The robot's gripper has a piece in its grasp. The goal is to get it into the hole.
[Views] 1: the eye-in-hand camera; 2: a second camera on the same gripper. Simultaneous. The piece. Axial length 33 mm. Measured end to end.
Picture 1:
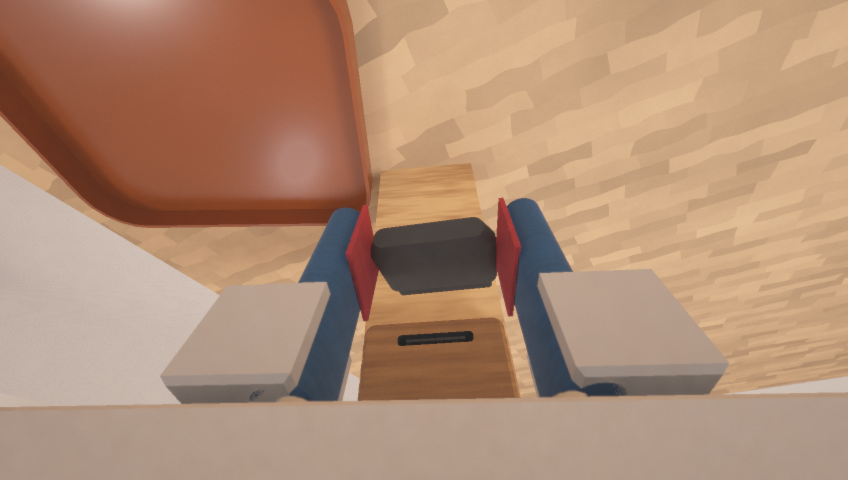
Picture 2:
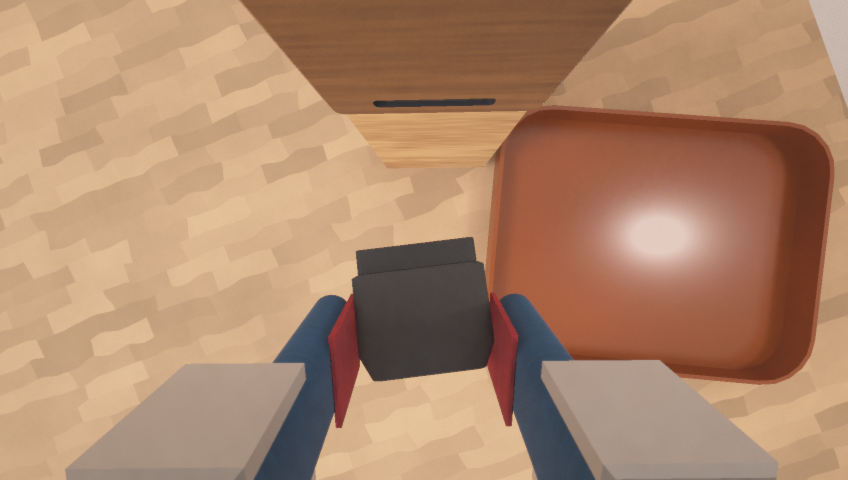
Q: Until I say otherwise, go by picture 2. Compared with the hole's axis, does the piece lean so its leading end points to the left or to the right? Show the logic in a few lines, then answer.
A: Leading end at (414, 244)
30 mm back along its center line: (428, 361)
If it were straight, that would be at (415, 356)
The difference has a component of 13.0 px to the right
At about 3.85 px/mm, that's 13.0 / 3.85 = 3.4 mm
Its rear end leans asin(3.4 / 30) = 7° that way, so its leading end points to the left
So: Left
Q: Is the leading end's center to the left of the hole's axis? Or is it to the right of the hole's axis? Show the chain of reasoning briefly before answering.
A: Leading end at (414, 244), hole at (434, 103)
Gap along the axis ≈ 36.9 mm
Pushed straight in, it lands at (413, 103)
Its miss has a component of 20.6 px to the left
Scale that way ≈ 3.82 px/mm
Offset = 20.6 / 3.82 = 5.4 mm
So: Left
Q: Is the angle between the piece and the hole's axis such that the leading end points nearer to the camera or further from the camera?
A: Further
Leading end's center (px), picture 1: (445, 286)
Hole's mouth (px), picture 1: (435, 338)
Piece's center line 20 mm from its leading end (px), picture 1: (435, 256)
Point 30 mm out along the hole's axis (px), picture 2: (434, 218)
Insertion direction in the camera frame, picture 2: [-0.01, -1.00, -0.03]
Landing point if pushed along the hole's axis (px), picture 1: (448, 337)
